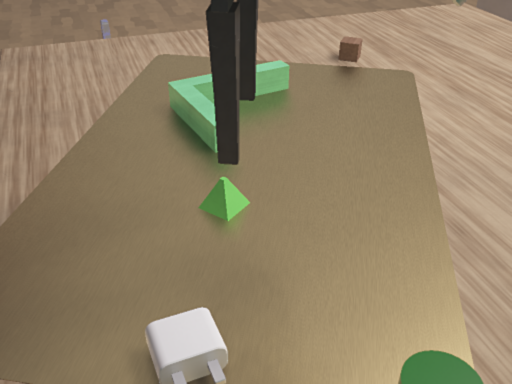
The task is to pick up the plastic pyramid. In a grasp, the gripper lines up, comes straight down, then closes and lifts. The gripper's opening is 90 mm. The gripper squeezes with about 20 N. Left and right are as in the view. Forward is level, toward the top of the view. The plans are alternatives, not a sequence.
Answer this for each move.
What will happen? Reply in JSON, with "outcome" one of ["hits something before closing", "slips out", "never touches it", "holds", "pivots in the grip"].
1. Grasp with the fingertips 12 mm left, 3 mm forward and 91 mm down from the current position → {"outcome": "hits something before closing"}
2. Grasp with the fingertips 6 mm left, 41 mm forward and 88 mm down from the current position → {"outcome": "slips out"}
